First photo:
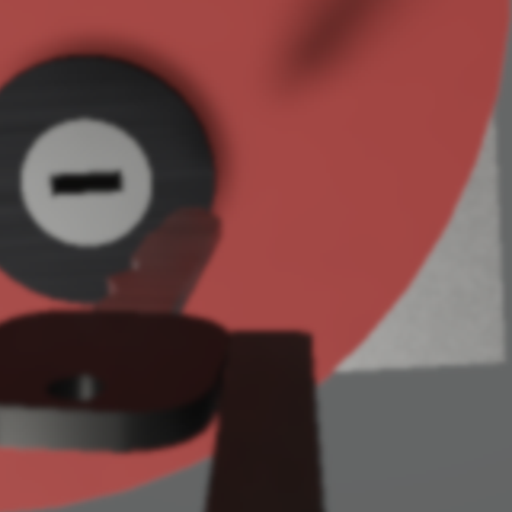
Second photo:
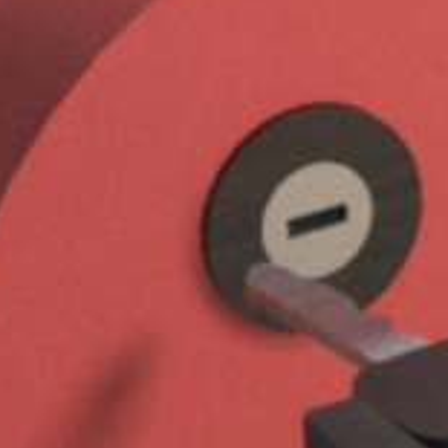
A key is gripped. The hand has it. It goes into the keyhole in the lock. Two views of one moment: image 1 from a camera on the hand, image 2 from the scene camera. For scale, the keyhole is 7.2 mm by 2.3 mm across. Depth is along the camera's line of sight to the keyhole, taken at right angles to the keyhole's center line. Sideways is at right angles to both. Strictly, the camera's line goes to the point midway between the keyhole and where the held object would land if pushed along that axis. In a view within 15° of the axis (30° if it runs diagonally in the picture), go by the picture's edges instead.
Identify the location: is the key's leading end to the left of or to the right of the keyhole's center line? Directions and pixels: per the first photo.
Right
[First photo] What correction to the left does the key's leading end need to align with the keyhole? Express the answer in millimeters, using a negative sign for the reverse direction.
10.5
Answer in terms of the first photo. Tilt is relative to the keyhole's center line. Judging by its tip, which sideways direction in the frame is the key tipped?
Right
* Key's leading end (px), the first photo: [191, 217]
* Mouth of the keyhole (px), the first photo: [86, 183]
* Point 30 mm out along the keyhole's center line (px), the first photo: [36, 289]
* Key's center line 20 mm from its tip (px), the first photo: [146, 291]
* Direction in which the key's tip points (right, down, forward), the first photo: [0.11, -0.16, 0.98]
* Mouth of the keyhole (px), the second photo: [317, 220]
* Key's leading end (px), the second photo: [259, 272]
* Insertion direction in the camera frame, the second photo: [-0.53, -0.18, 0.83]
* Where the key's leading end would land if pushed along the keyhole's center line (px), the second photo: [220, 241]
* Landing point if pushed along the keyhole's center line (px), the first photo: [199, 186]
